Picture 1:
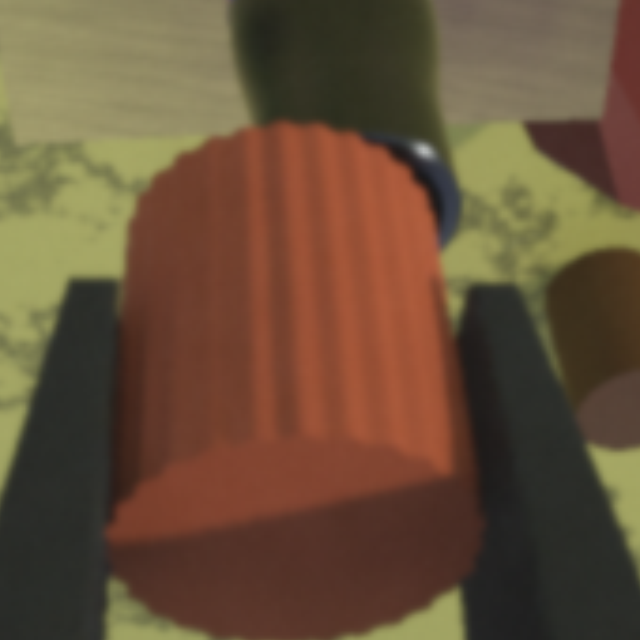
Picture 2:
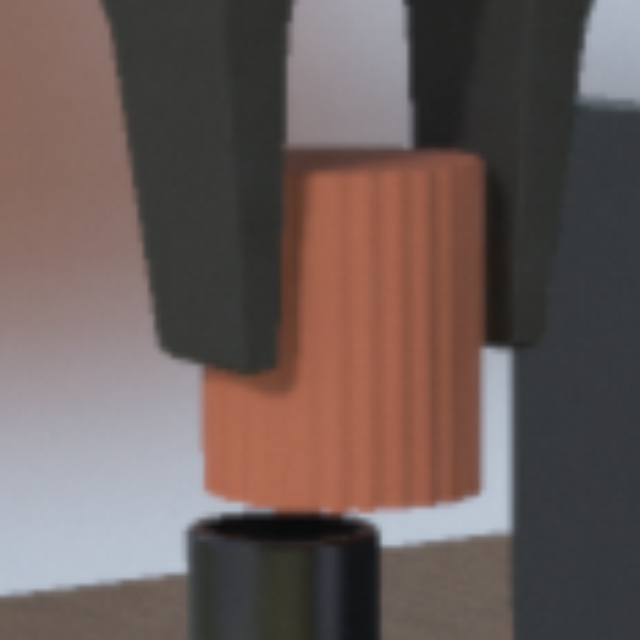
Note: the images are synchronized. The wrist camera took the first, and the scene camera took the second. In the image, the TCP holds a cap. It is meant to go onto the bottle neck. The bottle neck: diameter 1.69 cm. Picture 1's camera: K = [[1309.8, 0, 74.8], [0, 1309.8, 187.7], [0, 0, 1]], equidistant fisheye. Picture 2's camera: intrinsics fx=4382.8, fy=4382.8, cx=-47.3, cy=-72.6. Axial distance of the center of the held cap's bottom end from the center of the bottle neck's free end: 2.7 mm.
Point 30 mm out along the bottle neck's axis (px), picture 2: x=280, y=183
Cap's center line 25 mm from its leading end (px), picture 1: x=293, y=503
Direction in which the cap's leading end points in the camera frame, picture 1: [0.07, -0.65, 0.76]
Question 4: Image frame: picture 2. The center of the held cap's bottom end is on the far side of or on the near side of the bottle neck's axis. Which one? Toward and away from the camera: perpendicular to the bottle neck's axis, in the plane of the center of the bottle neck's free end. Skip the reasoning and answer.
Far side
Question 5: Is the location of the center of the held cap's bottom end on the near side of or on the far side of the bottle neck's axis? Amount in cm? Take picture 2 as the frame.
Far side, 0.41 cm
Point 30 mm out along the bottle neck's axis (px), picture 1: x=395, y=527
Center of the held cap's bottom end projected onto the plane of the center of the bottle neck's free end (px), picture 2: x=343, y=518
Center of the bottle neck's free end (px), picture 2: x=282, y=526
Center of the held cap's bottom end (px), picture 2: x=342, y=487
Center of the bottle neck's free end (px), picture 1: x=360, y=218
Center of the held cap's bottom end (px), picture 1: x=280, y=245
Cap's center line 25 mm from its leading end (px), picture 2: x=340, y=204
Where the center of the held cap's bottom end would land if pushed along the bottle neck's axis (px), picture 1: x=278, y=222
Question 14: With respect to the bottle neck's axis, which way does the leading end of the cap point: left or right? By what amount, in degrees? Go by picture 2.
0 degrees
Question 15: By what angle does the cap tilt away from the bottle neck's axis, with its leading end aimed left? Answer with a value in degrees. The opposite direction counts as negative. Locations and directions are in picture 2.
0
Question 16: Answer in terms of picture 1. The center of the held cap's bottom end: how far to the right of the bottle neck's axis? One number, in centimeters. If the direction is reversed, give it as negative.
-0.66
